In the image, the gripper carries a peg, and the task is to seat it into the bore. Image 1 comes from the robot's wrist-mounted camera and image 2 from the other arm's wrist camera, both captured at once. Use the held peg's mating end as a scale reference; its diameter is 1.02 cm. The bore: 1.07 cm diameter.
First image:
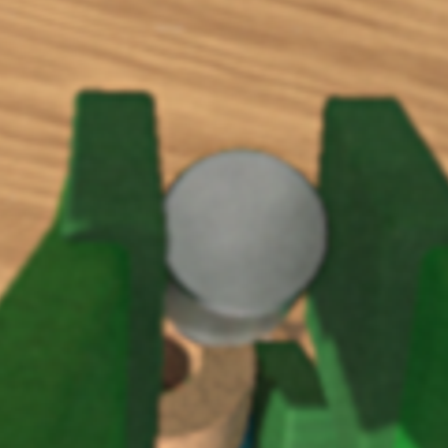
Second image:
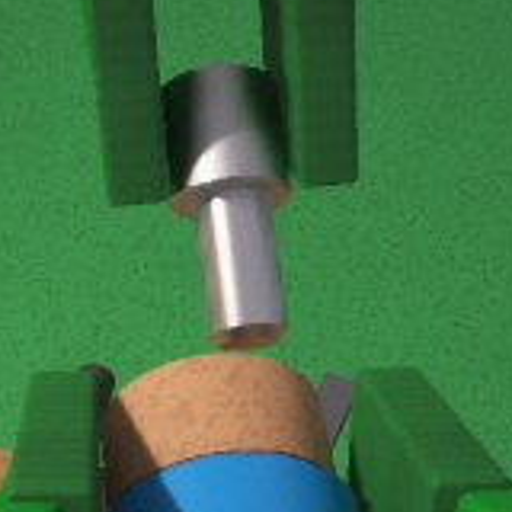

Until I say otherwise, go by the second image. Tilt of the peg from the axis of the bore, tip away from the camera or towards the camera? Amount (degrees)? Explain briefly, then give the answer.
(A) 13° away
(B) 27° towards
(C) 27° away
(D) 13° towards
Tip at [249, 344]
30 mm back along its center line: [221, 125]
If it were straight, that would be at [218, 186]
The difference has a component of 74.4 px towards the camera
At about 5.43 px/mm, that's 74.4 / 5.43 = 13.7 mm
Its tail end leans asin(13.7 / 30) = 27° that way, so its tip points away from the camera
Answer: C
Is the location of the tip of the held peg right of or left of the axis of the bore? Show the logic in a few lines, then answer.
Tip at [249, 344], bore at [211, 421]
Gap along the axis ≈ 10.8 mm
Pushed straight in, it lands at [262, 412]
Its miss has a component of 52.5 px right
Scale that way ≈ 8.36 px/mm
Offset = 52.5 / 8.36 = 6.3 mm
Answer: right
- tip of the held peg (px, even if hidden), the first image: [207, 307]
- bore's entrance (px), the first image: [150, 355]
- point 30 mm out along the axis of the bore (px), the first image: [164, 189]
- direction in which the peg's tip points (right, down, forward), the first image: [-0.05, 0.45, 0.89]
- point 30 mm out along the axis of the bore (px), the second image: [183, 245]
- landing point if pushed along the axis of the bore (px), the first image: [200, 360]
